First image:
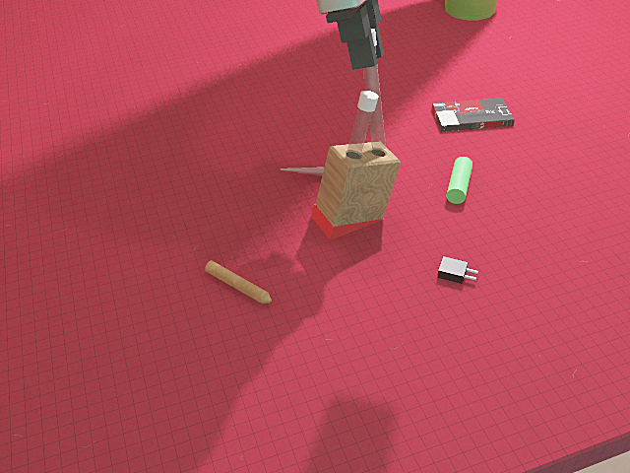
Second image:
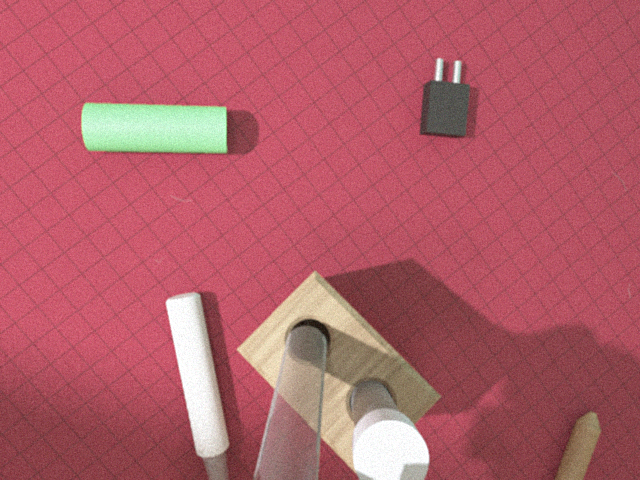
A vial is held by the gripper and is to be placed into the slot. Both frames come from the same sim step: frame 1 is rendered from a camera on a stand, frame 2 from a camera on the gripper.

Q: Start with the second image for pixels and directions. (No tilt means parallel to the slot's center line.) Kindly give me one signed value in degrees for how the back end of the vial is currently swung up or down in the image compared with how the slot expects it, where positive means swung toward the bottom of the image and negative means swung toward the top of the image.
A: +21°

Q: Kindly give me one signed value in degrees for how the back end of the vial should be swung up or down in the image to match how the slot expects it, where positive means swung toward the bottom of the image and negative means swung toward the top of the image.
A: -21°
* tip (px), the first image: (379, 148)
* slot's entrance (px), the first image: (378, 151)
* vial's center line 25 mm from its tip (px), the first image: (376, 120)
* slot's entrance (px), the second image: (309, 340)
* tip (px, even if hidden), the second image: (306, 343)
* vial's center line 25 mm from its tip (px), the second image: (299, 387)
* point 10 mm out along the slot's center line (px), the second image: (307, 342)
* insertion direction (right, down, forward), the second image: [0.03, 0.11, 0.99]
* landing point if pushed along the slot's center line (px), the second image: (307, 342)
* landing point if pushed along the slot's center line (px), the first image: (378, 151)

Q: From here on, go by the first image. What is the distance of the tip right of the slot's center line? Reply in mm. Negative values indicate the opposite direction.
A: -1

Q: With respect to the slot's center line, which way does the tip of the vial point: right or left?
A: right

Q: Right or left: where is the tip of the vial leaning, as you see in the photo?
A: right
